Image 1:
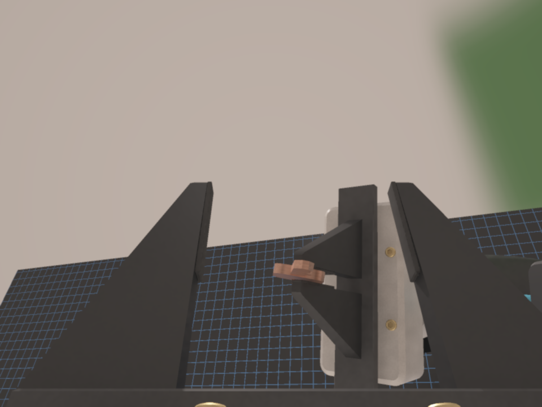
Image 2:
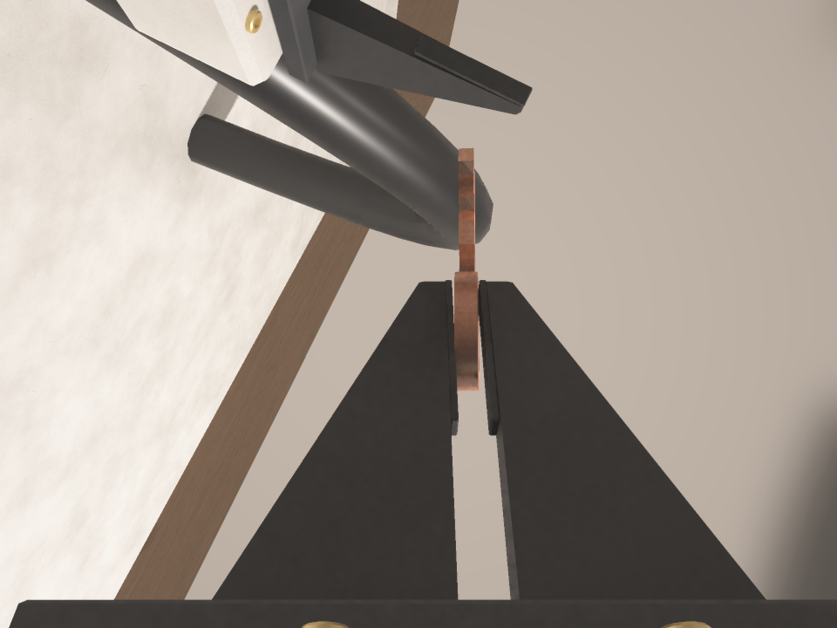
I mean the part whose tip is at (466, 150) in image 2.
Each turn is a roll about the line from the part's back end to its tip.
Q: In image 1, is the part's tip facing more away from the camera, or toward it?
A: Toward
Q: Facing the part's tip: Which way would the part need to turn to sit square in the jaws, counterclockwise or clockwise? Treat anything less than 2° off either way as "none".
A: Counterclockwise
